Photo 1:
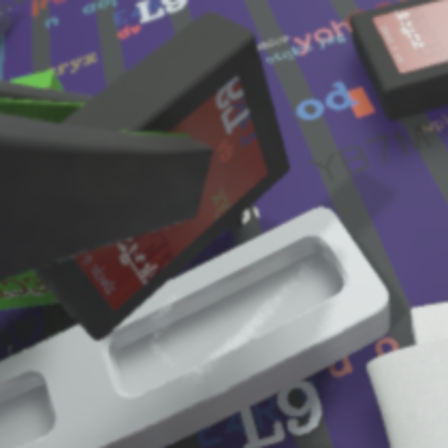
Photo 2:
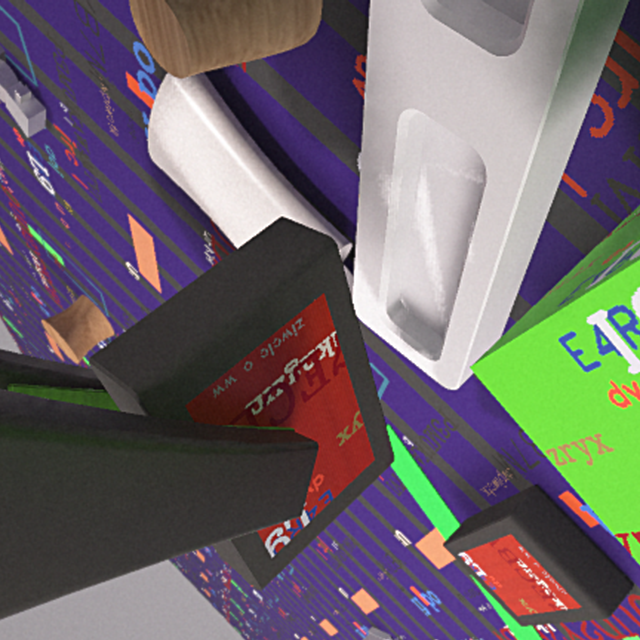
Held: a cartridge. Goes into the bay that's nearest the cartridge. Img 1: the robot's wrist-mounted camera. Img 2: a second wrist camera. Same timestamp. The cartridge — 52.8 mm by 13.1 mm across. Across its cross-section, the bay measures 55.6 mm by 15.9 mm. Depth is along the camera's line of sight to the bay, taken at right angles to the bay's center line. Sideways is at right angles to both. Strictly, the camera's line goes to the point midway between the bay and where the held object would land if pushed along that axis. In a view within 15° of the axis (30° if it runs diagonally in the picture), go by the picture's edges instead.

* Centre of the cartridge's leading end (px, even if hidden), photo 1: (179, 236)
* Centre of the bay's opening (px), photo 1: (222, 315)
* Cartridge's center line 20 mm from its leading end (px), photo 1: (147, 174)
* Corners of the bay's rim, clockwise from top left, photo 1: (102, 340), (316, 235), (349, 285), (123, 397)
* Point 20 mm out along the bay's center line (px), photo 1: (198, 270)
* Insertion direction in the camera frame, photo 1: [0.21, 0.64, 0.74]
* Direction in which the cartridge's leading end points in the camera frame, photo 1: [0.21, 0.64, 0.74]
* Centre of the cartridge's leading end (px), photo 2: (345, 353)
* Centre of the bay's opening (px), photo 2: (422, 256)
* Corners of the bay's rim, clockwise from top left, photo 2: (405, 108), (484, 162), (434, 361), (380, 319)
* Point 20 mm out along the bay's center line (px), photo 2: (348, 317)
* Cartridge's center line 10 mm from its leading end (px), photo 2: (304, 389)
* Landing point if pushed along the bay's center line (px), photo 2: (443, 269)
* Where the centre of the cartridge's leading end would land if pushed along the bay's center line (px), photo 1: (212, 299)
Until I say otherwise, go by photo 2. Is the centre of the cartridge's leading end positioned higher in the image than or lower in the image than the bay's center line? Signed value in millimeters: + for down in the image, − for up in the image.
4.4
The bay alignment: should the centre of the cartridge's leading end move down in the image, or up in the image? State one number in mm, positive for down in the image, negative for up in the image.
-4.4
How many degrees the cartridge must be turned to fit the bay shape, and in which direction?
20° clockwise
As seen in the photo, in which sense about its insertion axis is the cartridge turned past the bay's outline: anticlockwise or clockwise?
anticlockwise
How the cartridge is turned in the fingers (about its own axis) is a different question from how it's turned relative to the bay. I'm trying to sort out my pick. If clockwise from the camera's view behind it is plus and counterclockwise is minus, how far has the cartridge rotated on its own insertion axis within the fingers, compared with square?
6°
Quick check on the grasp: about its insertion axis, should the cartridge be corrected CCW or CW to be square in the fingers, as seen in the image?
CCW
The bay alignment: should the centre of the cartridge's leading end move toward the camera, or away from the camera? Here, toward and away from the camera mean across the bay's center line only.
Away
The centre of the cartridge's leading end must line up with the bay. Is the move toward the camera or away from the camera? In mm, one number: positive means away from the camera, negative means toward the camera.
2.5
